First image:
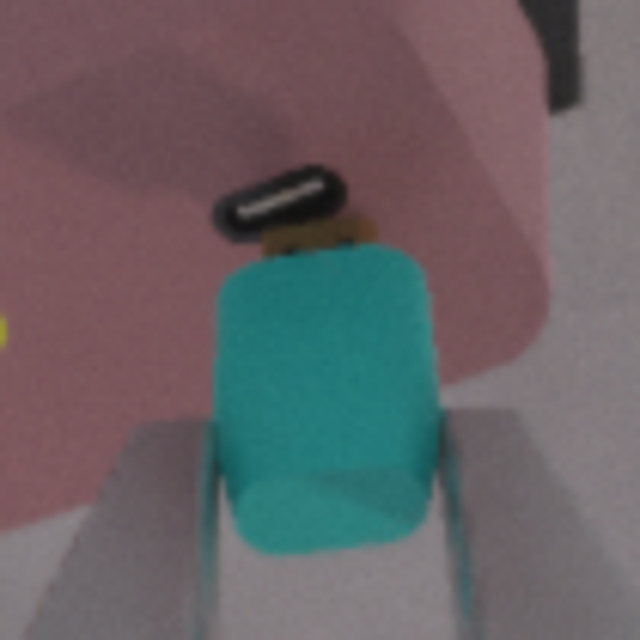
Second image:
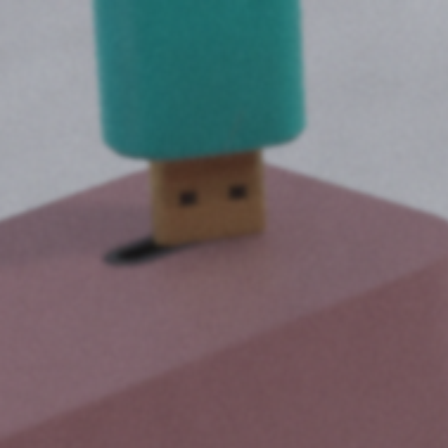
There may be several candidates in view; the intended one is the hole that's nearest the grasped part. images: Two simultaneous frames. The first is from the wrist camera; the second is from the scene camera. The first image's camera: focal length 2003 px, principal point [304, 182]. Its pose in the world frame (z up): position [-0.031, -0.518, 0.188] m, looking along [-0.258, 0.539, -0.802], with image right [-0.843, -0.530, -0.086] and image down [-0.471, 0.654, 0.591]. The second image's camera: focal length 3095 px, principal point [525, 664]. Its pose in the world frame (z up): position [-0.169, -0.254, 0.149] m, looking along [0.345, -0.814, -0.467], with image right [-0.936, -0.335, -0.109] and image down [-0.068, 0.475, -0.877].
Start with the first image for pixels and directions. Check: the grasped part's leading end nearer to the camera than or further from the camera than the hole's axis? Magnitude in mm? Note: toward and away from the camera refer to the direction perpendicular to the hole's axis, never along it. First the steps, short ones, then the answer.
The first image: tip at [319, 233], hole at [279, 205]
The second image: tip at [210, 236], hole at [168, 242]
Let g be the gap along the axis, d the offset away from the first image's camera, and s the offset to the right in the first image
s ≈ 3.1 mm
In the first image it looks 1.5 mm out along the axis: 0.61 g + 0.79 d - 0.01 s = 1.5
In the second image it looks 0.0 mm out along the axis: 0.94 g - 0.33 d - 0.02 s = 0.0
Solving: g = 0.6 mm, d = 1.5 mm
Answer: Further, 1.5 mm

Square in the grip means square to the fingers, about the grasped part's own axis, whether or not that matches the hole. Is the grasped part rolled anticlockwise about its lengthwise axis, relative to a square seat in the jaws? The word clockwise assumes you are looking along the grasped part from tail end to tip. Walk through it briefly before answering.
Across its tip, its midline runs from [263, 242] to [376, 225]
Square in the fingers, that would run from [262, 236] to [377, 231]
So it's rolled about 7° anticlockwise
Answer: Yes

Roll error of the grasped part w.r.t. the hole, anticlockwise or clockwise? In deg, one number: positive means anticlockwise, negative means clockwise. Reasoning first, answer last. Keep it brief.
Across its tip, its midline runs from [263, 242] to [376, 225]
Matched to the hole, that would run from [269, 256] to [370, 211]
So it's rolled about 19° clockwise
Answer: -19

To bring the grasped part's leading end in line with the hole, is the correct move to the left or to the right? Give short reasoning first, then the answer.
Tip at [319, 233], hole at [279, 205]
Gap along the axis ≈ 0.6 mm
Pushed straight in, it lands at [320, 229]
Its miss has a component of 43.8 px to the right
Scale that way ≈ 14.06 px/mm
Offset = 43.8 / 14.06 = 3.1 mm
Answer: Left

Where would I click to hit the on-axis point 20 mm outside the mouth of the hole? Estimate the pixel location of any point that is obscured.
[248, 396]

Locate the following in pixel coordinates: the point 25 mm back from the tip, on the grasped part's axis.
[329, 479]

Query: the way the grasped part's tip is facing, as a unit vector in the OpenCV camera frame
[-0.02, -0.58, 0.82]

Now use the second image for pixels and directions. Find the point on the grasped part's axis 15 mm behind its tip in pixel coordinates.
[198, 26]

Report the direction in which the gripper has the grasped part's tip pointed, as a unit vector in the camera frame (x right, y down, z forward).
[0.01, 0.90, 0.43]

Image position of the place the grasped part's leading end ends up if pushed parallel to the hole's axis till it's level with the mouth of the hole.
[211, 243]

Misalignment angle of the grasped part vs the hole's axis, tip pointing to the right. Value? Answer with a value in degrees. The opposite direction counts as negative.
-6

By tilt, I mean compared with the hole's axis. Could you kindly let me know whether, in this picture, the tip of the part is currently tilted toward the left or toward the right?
The tip is tilted toward the left.
